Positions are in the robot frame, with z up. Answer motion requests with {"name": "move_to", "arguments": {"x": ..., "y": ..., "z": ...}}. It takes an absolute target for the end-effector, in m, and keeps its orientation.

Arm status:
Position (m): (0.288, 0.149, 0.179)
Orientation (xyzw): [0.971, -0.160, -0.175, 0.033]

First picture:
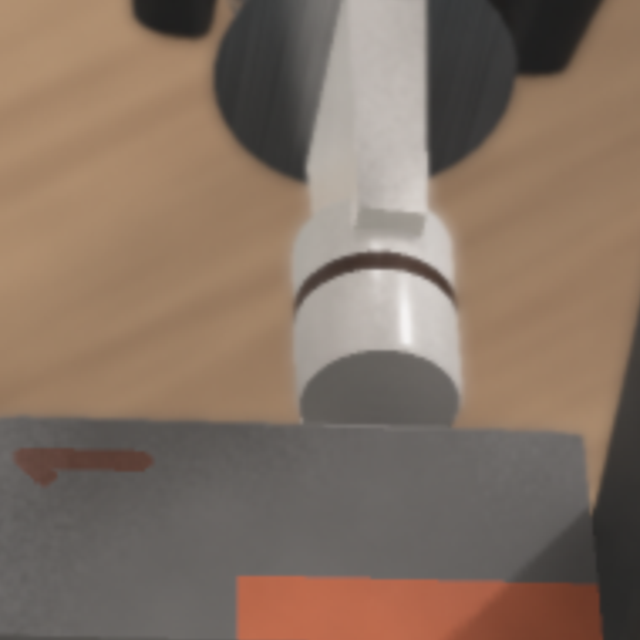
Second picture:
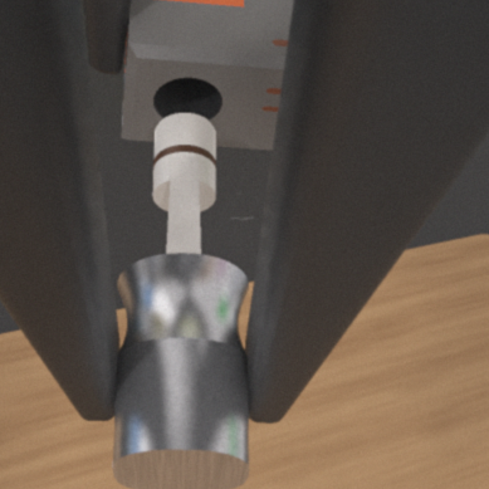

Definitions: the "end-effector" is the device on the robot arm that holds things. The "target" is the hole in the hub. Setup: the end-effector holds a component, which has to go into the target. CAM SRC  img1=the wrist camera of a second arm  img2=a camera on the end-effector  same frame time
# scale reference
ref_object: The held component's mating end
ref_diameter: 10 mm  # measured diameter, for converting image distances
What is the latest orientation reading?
[0.971, -0.160, -0.175, 0.033]
